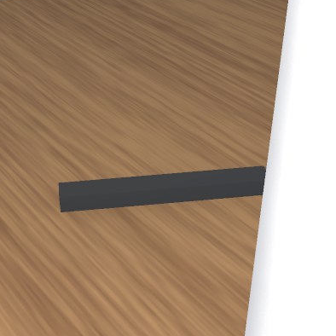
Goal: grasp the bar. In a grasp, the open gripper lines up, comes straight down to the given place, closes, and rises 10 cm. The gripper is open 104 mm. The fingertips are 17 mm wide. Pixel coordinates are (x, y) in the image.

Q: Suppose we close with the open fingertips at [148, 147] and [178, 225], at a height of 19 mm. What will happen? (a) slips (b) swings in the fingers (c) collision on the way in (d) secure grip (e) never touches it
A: e
